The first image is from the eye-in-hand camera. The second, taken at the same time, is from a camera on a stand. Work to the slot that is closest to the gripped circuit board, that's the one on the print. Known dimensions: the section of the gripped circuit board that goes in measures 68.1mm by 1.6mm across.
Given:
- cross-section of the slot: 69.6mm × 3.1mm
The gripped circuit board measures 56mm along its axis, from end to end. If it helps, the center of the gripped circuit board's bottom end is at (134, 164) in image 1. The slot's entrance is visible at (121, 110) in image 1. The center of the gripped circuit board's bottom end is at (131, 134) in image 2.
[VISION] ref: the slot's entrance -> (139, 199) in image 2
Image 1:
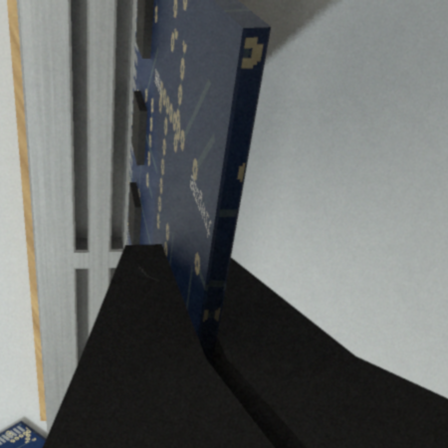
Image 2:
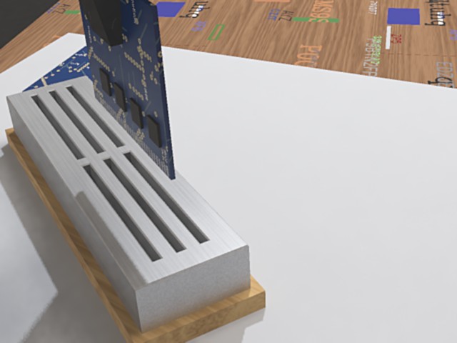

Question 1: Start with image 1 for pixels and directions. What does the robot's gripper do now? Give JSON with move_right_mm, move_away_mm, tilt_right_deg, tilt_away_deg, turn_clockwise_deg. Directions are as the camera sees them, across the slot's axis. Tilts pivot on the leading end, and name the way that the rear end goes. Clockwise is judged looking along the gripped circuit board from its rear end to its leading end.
{"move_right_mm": -0.1, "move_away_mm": 0.6, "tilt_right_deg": 0, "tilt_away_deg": 0, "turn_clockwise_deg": 0}
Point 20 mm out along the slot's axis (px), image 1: (130, 149)
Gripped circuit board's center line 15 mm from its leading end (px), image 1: (144, 208)
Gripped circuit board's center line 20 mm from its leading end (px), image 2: (123, 81)
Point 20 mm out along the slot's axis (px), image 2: (133, 152)
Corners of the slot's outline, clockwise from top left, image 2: (102, 159), (109, 156), (185, 248), (176, 251)
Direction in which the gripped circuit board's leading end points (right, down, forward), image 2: [0.05, 0.84, 0.54]
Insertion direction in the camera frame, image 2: [0.05, 0.84, 0.54]
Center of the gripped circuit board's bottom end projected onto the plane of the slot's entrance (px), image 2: (140, 200)
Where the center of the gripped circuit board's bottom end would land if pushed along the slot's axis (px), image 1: (121, 108)

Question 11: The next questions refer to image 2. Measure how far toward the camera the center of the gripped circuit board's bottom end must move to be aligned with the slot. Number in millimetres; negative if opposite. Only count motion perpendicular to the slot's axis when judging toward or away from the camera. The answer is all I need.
-1

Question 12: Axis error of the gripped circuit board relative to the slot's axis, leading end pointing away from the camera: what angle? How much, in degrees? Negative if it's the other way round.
0
